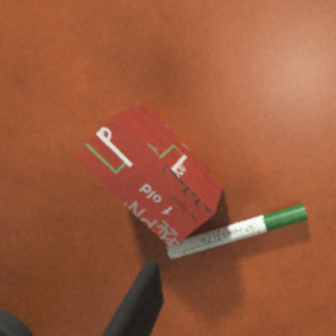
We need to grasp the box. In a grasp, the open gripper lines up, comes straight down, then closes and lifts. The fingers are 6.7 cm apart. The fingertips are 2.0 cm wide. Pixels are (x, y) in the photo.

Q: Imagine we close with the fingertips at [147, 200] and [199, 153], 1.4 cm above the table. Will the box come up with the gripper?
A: Yes
